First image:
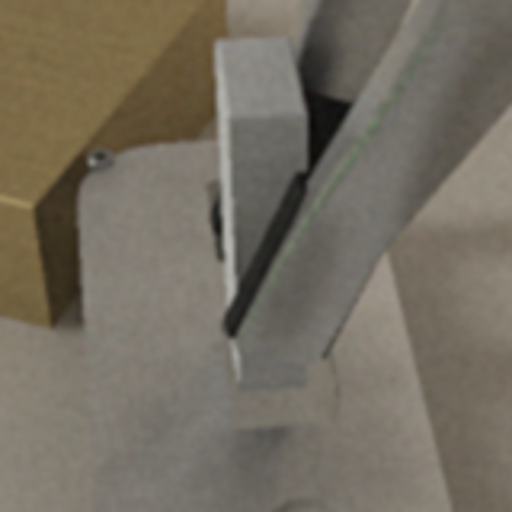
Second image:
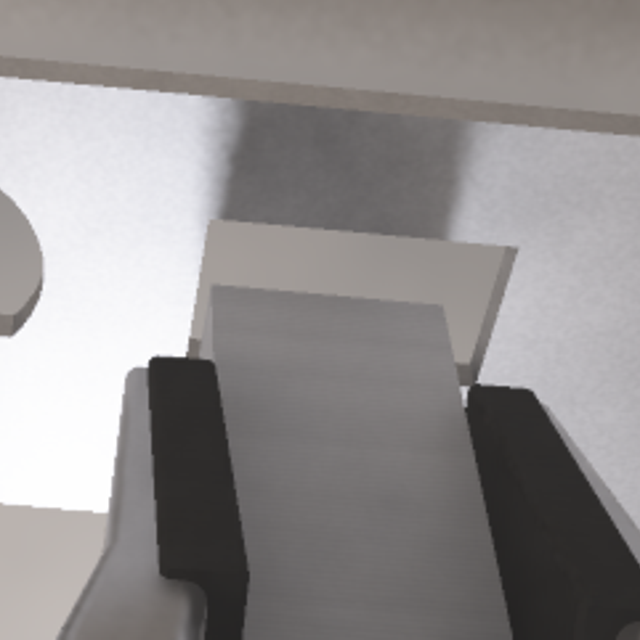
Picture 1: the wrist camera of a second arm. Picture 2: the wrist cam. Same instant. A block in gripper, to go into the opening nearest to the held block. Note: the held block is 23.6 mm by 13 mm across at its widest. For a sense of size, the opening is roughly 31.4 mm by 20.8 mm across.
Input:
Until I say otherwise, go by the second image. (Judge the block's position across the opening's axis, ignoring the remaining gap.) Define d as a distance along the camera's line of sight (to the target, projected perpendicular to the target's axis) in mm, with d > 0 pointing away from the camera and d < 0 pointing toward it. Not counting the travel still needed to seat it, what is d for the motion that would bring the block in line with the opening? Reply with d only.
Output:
-1.5

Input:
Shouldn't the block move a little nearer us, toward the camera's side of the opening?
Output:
Yes

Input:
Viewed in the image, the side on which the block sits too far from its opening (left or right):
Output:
Left

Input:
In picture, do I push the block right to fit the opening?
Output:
Yes

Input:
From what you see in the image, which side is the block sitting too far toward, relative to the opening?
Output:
The left
